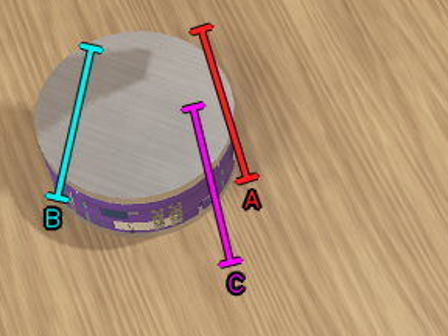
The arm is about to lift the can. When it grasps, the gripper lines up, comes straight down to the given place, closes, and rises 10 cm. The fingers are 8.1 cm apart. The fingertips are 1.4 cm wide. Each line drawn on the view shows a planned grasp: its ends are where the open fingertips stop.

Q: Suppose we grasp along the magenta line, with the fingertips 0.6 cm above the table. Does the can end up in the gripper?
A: No
